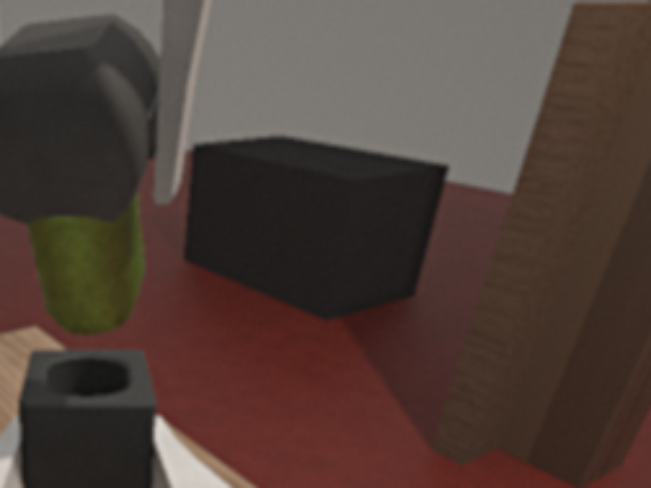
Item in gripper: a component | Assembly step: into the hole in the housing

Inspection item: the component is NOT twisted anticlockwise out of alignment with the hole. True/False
True

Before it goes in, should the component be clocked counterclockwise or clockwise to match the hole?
counterclockwise

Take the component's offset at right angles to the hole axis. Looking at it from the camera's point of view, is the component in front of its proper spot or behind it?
front

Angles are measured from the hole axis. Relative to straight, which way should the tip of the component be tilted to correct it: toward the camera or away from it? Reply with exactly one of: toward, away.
toward

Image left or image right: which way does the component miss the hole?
Image right

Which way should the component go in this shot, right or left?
It should go left.

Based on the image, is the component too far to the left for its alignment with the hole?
No

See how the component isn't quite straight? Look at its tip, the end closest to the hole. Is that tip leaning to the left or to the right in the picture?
Right
